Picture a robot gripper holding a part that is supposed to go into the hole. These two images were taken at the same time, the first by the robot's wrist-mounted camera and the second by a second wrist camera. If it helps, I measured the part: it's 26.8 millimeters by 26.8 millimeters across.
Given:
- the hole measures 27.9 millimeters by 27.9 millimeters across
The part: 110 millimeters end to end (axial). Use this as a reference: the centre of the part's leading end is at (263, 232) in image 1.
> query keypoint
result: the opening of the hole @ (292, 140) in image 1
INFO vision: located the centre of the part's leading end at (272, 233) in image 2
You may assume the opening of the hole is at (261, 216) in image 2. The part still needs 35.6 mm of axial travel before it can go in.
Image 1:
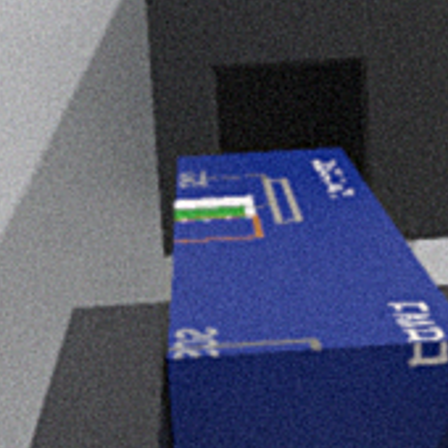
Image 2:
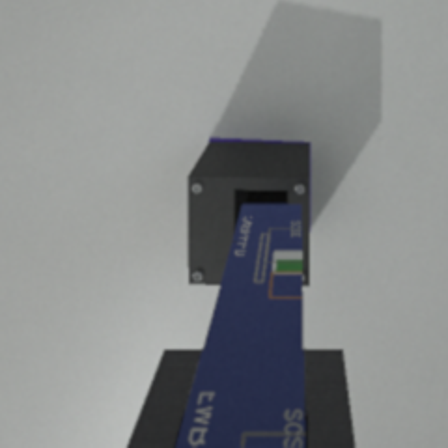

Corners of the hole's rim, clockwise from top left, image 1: (214, 70), (362, 61), (367, 207), (223, 216)
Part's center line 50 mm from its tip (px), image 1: (283, 312)
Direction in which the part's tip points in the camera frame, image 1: [-0.05, -0.27, 0.96]
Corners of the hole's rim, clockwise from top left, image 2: (235, 190), (287, 191), (287, 242), (235, 241)
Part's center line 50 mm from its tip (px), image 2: (263, 310)
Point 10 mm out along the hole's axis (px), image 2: (259, 226)
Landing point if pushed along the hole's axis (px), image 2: (277, 196)
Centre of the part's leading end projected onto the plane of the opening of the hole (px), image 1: (250, 200)

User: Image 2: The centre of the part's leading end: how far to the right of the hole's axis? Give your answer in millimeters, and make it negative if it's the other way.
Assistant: 6.6

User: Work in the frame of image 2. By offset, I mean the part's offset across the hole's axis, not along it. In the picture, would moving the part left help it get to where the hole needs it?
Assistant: Yes

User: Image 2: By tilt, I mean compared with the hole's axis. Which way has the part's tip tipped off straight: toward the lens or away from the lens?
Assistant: Away from the lens, by 2°.

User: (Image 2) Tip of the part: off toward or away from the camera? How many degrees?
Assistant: Away, 2°

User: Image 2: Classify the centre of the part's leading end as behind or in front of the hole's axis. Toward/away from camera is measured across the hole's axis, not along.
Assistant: In front

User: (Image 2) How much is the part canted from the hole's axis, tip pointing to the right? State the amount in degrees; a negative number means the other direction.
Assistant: -1

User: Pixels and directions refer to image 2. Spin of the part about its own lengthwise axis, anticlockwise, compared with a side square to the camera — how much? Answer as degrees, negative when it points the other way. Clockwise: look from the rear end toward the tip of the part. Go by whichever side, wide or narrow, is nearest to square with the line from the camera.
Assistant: 7

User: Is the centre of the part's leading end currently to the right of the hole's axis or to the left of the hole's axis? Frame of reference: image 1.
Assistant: Left

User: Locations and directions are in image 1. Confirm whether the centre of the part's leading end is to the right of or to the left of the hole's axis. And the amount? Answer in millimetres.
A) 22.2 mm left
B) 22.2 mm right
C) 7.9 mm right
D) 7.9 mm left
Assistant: D
